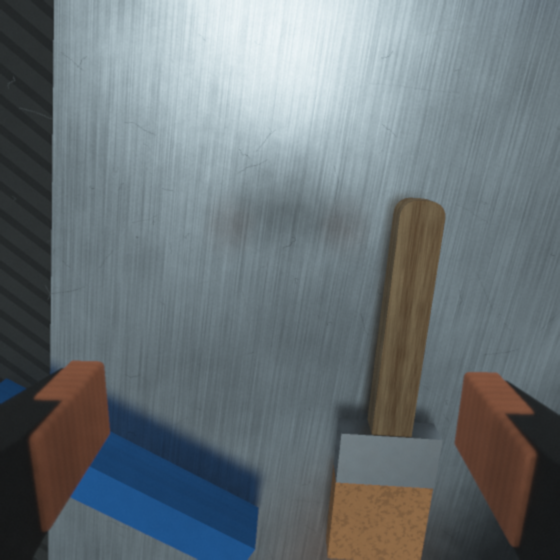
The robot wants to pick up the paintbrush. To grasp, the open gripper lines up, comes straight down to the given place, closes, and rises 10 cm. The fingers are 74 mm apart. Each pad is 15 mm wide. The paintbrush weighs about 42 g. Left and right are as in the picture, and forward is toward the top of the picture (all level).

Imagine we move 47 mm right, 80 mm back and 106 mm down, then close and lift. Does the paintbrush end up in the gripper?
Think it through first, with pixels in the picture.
Open fingertips: (305, 436) and (462, 441)
Their height above the table: 4 mm
Way in: clear.
The fingers overlap it by 9 mm from their tips.
Width at the pads: 45 mm
Once gripped, the pads press on it head-on.
Weight: about 42 g
Center of mass: (388, 428), 5 mm horizontally from the middle of where it's gripped
The pads can hold that.
Answer: Yes
